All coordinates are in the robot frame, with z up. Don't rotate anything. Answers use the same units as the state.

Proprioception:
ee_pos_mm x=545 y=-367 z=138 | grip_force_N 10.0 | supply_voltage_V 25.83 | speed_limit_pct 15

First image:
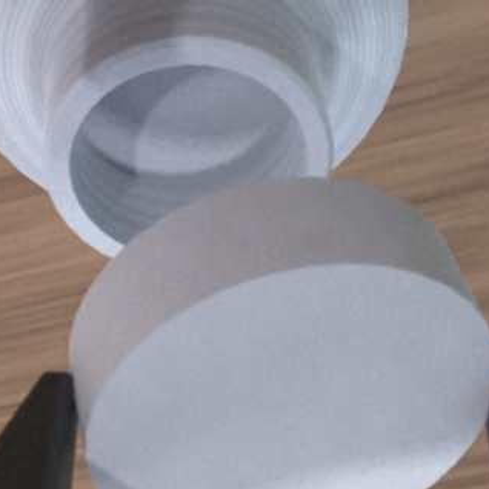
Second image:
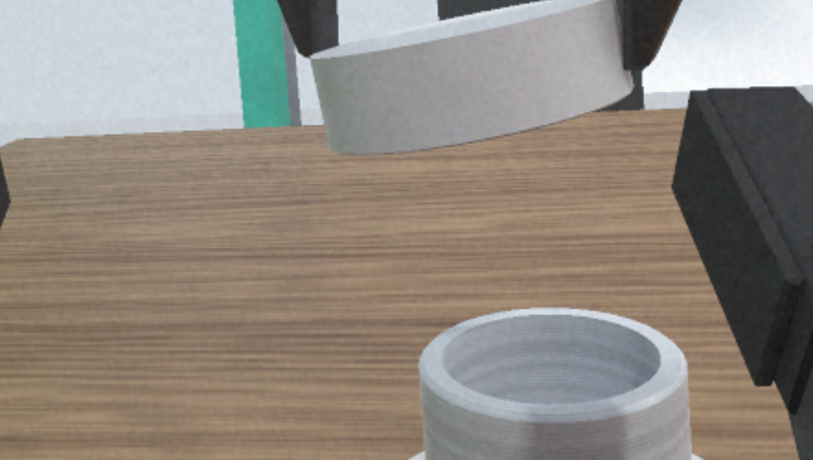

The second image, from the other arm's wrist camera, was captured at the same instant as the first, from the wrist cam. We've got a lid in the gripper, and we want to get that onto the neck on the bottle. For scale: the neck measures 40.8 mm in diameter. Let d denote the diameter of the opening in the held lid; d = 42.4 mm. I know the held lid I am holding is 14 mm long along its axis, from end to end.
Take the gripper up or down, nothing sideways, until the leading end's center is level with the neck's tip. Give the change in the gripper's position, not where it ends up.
x=0 y=0 z=-39

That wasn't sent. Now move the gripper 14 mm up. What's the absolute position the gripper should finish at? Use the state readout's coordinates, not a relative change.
x=545 y=-367 z=152
